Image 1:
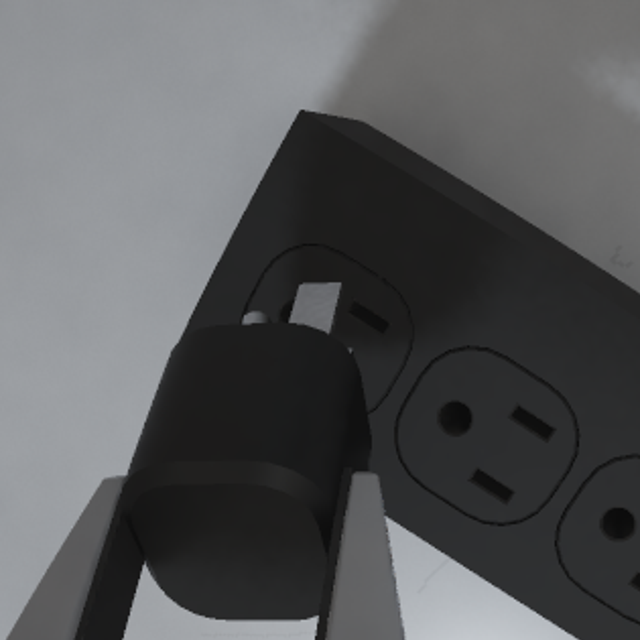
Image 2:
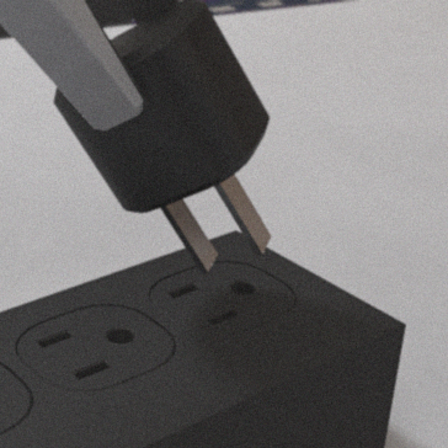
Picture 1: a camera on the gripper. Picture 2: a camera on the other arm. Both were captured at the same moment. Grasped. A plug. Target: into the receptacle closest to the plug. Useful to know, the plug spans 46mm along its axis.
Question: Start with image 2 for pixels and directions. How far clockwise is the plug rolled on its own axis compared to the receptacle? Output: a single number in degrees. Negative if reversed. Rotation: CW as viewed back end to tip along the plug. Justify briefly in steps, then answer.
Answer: Across its tip, its midline runs from (215, 252) to (275, 232)
Matched to the receptacle, that would run from (224, 241) to (265, 243)
So it's rolled about 30° anticlockwise
Answer: -30
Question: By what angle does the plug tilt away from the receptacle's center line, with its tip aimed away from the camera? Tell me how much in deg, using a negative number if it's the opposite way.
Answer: -2
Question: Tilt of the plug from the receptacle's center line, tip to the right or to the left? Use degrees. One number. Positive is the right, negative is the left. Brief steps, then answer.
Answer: Tip at (244, 242)
30 mm back along its center line: (167, 116)
If it were straight, that would be at (254, 97)
The difference has a component of 86.4 px to the left
At about 5.37 px/mm, that's 86.4 / 5.37 = 16.1 mm
Its back end leans asin(16.1 / 30) = 32° that way, so its tip points to the right
Answer: 32
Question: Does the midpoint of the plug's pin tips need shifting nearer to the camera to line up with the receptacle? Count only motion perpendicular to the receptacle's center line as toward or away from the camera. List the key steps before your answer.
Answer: Image 2: tip at (244, 242), receptacle at (222, 295)
Image 1: tip at (294, 320), receptacle at (323, 334)
Let g be the gap along the axis, d the offset away from image 2's camera, and s the offset to the right in image 2
s ≈ 3.8 mm
In image 2 it looks 10.8 mm out along the axis: 0.86 g + 0.51 d - 0.01 s = 10.8
In image 1 it looks 3.3 mm out along the axis: 0.36 g + 0.93 d - 0.1 s = 3.3
Solving: g = 13.3 mm, d = -1.2 mm
Answer: no
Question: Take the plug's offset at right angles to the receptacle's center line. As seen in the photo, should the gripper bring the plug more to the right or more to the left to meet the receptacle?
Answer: It should bring it more to the left.
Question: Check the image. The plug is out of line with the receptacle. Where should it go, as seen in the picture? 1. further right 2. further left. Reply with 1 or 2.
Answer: 2
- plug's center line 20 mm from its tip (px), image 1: (270, 410)
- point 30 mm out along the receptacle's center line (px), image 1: (252, 364)
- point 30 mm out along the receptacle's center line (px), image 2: (230, 161)
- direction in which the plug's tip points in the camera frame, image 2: [0.53, 0.77, 0.35]
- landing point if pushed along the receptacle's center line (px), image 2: (240, 299)
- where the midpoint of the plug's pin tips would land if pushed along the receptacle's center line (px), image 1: (323, 309)
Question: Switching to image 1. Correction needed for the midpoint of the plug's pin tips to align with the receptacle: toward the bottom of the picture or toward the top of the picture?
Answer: down
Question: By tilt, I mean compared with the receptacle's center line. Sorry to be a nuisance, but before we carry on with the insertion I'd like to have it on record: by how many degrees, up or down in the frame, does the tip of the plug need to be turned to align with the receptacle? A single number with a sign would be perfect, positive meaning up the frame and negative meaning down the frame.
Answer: -32°
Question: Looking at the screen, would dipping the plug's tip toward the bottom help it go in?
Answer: Yes
